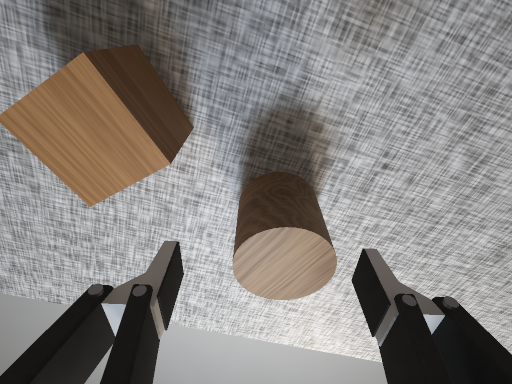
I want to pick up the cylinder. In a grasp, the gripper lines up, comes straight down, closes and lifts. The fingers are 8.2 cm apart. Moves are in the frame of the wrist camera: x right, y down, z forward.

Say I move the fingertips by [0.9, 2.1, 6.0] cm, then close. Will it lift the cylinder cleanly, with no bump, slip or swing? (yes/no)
yes
